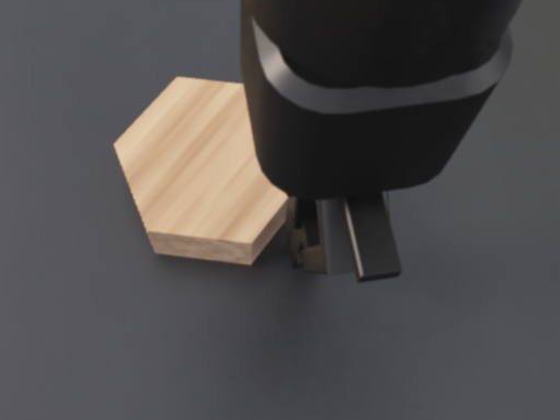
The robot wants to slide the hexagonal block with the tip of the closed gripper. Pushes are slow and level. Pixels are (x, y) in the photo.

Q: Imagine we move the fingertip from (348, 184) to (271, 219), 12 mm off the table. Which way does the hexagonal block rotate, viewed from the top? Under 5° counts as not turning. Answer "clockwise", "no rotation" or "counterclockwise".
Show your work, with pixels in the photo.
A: In the photo, it goes mostly left.
The center of mass is at (213, 170).
The push's line passes below the center of mass.
Pushing left, below the center of mass, turns it clockwise.
Answer: clockwise
